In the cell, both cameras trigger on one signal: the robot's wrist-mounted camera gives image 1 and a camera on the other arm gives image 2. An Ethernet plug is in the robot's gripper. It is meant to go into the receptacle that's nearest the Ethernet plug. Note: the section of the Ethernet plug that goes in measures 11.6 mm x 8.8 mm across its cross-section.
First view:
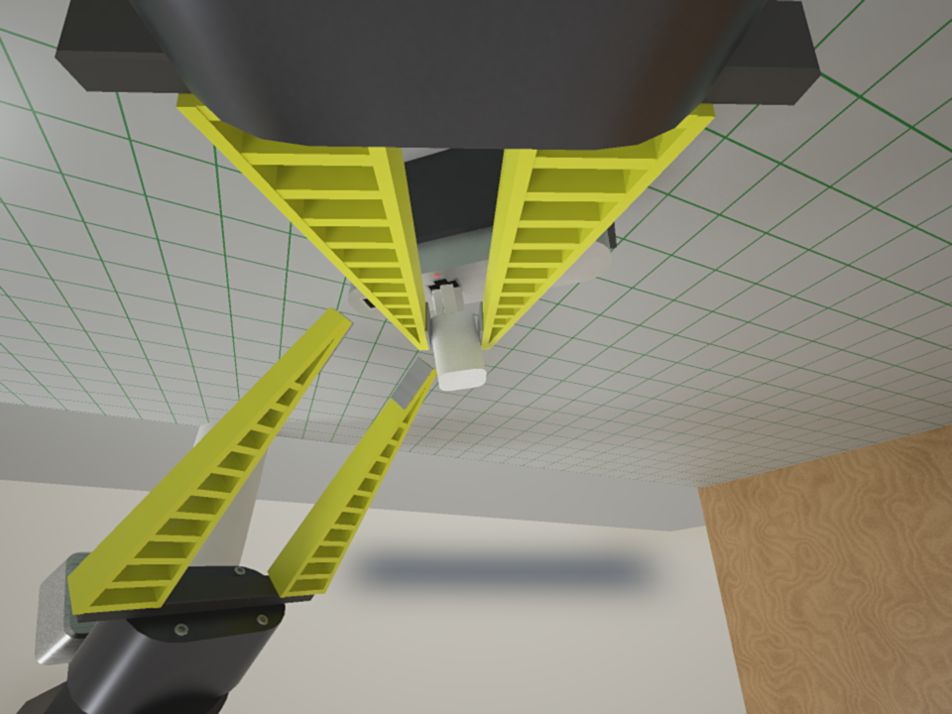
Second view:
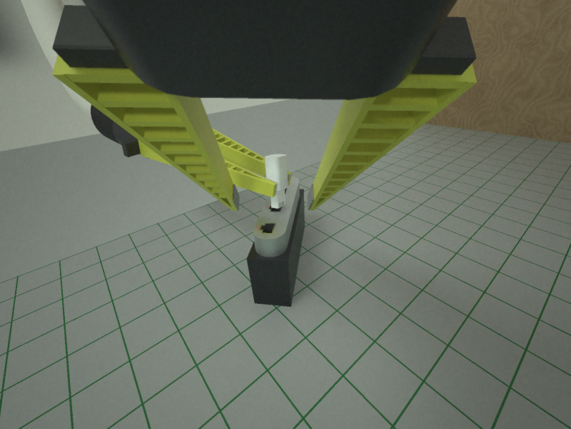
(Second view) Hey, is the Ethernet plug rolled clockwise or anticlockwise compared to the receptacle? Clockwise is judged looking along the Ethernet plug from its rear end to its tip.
Clockwise
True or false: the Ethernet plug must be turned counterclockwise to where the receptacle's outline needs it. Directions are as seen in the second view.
True
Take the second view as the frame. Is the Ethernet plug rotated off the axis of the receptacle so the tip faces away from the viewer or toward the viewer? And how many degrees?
Toward, 11.2°
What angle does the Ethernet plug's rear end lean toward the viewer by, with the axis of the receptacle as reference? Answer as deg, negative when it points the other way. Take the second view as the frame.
-11.2
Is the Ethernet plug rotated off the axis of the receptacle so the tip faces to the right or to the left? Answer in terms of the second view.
Left
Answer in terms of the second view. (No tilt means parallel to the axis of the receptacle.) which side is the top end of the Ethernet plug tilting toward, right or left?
right
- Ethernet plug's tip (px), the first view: (446, 293)
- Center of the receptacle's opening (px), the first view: (444, 288)
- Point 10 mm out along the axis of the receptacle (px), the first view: (443, 308)
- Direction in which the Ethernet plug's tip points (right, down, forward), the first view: [-0.17, -0.83, 0.53]
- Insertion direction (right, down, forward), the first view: [0.01, -0.88, 0.47]
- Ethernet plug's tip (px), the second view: (278, 206)
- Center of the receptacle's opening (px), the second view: (276, 207)
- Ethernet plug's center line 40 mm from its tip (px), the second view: (275, 157)
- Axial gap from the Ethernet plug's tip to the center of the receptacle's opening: 1.4 mm
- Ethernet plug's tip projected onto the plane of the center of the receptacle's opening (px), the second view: (278, 207)
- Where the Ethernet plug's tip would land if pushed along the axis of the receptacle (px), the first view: (446, 290)
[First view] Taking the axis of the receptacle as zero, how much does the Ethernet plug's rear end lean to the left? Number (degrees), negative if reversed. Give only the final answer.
-10.0
